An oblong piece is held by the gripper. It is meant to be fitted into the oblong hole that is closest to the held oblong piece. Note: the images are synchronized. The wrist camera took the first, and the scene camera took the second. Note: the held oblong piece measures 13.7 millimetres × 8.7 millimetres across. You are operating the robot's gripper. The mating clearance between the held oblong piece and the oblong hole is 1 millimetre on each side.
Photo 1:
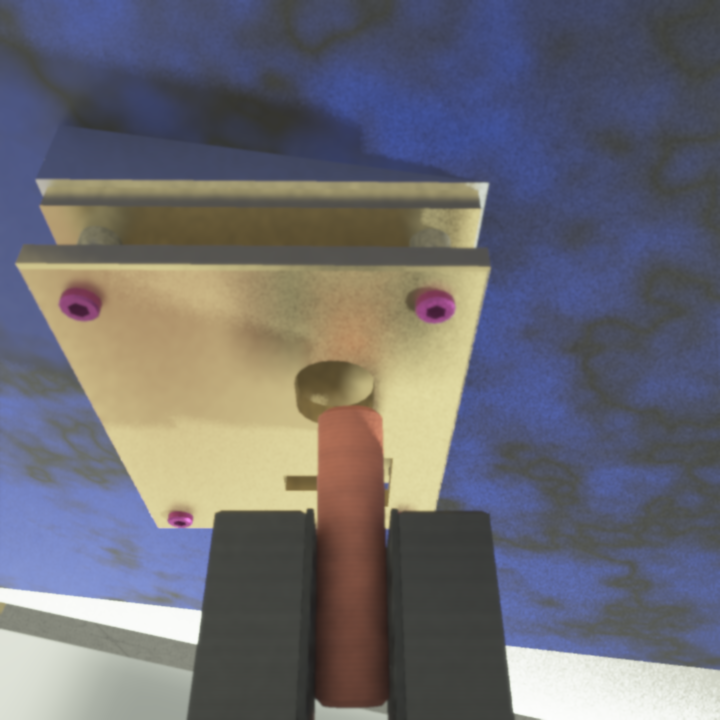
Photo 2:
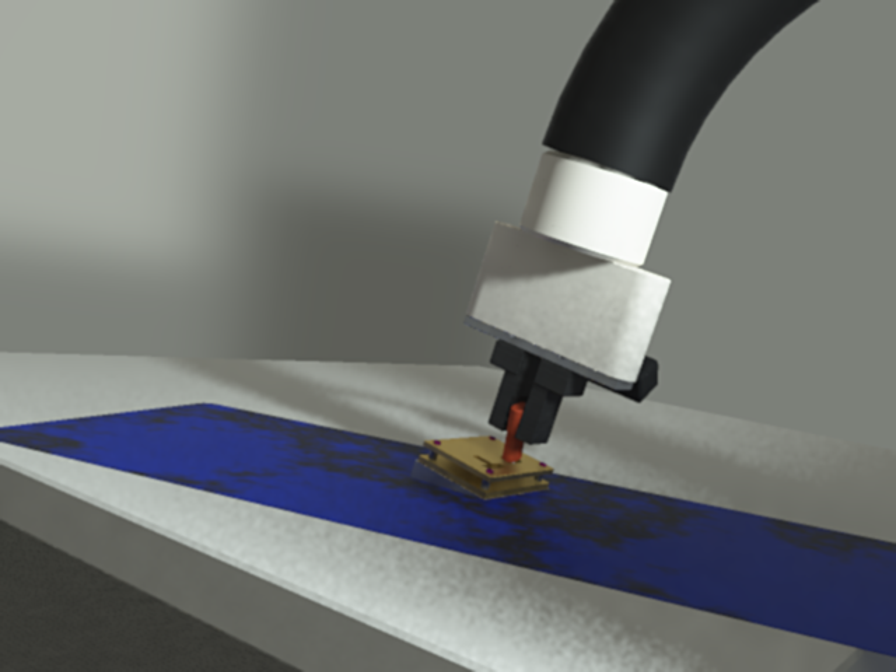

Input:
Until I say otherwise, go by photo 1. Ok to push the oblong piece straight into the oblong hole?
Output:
Not yet. Swing the oblong piece's rear end 15° toward the camera, pivoting on its tip. Shift the oblong piece 2.2 mm left and 3.1 mm toward the camera. Then slide it straight in.
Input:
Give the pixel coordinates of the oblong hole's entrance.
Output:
(334, 395)
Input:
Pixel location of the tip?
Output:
(350, 418)
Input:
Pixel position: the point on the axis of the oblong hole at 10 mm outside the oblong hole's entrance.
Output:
(333, 460)
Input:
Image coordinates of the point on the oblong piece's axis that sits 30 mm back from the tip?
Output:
(352, 657)
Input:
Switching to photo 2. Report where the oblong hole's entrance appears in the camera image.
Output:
(510, 459)
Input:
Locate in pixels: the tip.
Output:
(511, 458)
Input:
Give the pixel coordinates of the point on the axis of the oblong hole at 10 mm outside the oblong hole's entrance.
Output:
(515, 443)
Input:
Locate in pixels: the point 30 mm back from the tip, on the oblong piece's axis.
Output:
(519, 414)
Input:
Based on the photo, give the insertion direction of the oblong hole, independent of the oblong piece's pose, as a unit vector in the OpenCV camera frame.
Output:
[-0.30, 0.94, 0.16]
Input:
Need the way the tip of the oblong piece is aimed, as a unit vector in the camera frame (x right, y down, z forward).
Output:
[-0.14, 0.92, 0.37]
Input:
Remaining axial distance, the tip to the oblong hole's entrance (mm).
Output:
1.8 mm
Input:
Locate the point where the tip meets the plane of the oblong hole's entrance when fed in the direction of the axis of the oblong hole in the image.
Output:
(510, 461)
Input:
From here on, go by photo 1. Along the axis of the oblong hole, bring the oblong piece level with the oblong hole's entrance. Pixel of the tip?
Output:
(350, 408)
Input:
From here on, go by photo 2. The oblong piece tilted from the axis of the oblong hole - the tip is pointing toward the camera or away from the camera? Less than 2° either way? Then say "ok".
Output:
Away
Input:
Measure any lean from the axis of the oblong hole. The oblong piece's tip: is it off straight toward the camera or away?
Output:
Away, by 14°.
